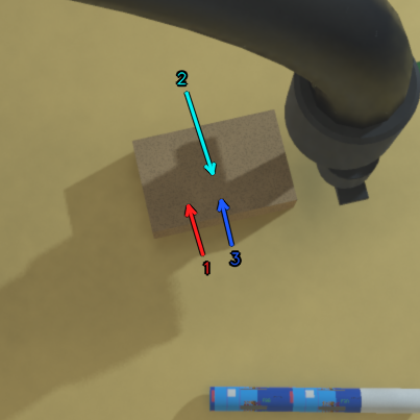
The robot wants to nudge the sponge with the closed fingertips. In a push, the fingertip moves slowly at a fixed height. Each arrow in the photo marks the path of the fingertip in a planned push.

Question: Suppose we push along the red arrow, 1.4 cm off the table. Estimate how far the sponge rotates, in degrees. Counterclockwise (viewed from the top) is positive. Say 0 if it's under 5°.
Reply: -15

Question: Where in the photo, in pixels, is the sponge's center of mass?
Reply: [213, 174]

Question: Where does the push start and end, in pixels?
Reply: From [202, 254] to [188, 206]
